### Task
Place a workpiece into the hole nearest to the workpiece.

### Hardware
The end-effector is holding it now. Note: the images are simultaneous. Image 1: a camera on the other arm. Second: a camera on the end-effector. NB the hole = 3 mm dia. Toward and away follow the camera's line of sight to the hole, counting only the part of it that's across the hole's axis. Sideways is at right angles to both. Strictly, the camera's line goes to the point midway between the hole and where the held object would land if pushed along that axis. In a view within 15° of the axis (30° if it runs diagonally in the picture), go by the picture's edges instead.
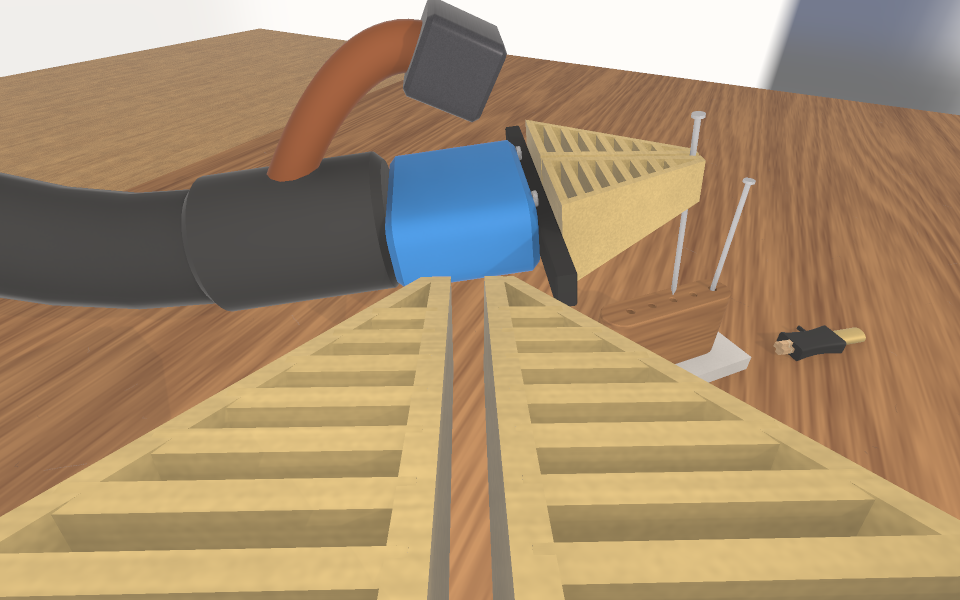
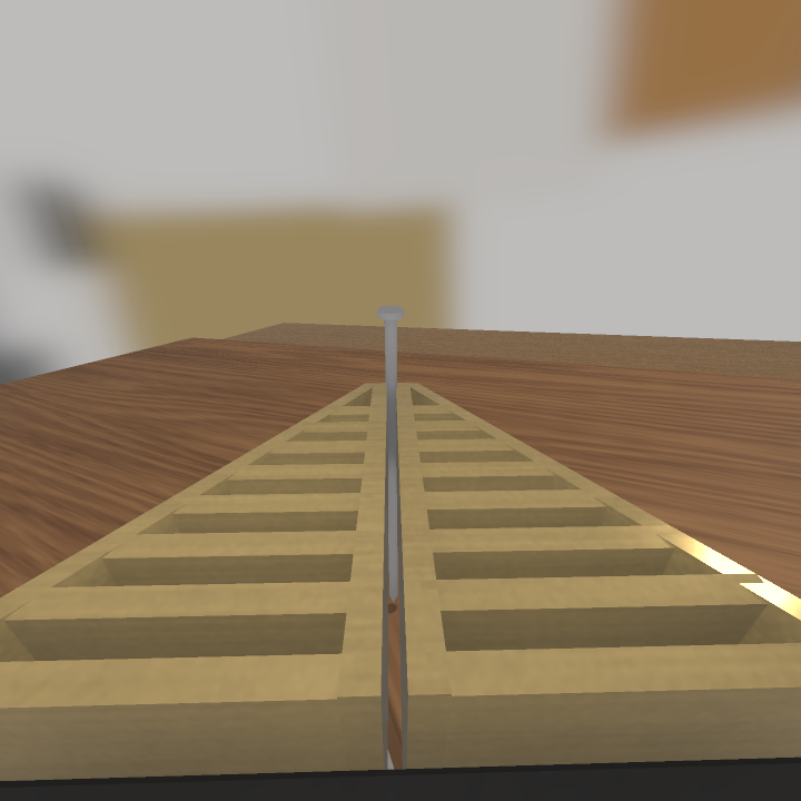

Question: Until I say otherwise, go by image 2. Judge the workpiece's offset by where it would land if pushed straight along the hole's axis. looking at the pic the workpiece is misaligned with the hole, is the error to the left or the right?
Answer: to the right
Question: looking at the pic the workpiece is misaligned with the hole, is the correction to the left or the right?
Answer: to the left
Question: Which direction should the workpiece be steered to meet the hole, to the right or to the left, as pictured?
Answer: It should be steered to the left.
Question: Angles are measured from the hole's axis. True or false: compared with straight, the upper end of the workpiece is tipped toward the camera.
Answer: True
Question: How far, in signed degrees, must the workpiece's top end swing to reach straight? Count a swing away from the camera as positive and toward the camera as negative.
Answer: +9°
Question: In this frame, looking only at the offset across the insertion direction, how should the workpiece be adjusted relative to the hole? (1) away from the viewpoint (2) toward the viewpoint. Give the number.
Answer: 1
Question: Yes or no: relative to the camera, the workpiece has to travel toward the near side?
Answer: No
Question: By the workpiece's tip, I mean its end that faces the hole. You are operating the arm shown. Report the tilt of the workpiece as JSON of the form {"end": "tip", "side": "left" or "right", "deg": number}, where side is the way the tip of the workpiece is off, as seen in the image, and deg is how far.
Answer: {"end": "tip", "side": "left", "deg": 3}
